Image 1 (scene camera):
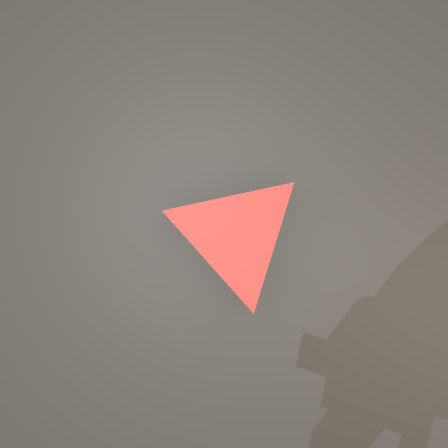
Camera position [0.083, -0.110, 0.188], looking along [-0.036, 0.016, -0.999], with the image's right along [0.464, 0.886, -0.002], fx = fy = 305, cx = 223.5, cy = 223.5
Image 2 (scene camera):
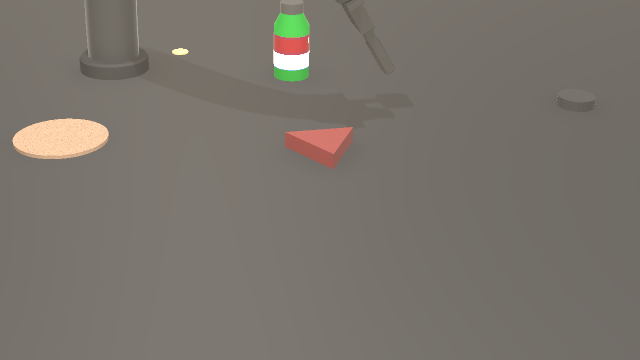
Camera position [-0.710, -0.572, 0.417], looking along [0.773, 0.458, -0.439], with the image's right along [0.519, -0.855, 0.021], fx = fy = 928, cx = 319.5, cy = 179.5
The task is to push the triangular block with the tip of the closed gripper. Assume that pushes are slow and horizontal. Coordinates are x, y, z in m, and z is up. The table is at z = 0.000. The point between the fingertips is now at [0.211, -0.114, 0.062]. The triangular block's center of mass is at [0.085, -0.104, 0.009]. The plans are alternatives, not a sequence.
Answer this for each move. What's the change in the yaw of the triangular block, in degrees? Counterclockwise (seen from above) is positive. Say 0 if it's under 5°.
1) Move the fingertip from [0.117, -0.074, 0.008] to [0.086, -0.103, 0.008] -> 0
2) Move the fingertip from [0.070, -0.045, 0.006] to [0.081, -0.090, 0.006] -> 0
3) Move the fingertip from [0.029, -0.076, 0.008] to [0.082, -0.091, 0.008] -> -31
